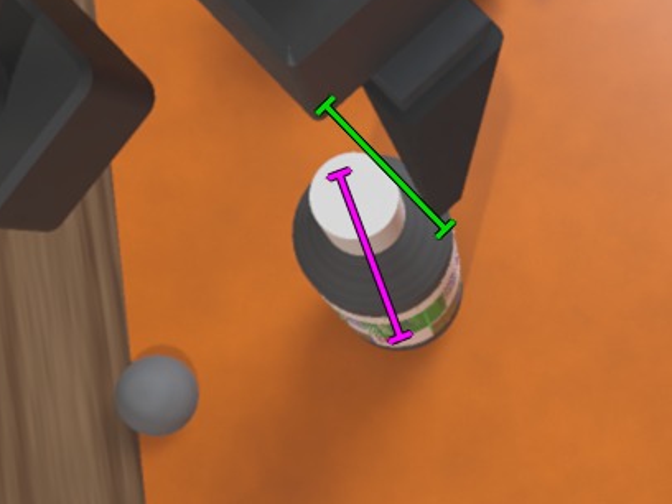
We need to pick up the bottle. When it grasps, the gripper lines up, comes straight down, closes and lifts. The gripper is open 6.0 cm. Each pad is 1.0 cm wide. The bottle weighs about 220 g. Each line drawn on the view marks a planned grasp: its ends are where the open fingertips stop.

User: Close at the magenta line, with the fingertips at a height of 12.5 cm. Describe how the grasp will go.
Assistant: It's held firmly, and lifts cleanly.
